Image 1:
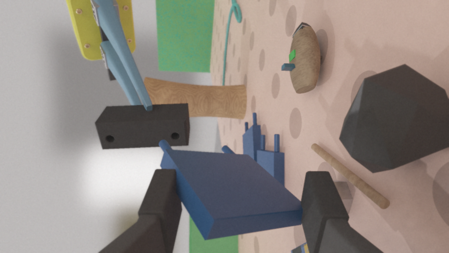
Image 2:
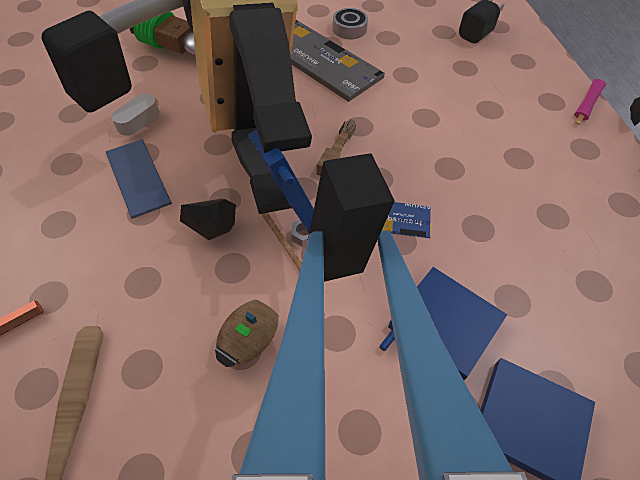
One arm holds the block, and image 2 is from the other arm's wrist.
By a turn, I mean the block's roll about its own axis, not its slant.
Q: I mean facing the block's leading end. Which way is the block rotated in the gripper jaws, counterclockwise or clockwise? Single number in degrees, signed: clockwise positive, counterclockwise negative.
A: -24
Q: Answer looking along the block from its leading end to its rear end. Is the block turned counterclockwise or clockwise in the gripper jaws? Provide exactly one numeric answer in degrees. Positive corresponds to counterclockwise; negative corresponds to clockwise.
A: +24
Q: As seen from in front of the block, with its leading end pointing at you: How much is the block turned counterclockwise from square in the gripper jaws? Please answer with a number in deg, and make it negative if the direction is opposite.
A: +24
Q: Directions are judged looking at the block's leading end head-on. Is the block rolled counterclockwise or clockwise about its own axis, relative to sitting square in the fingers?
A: Counterclockwise
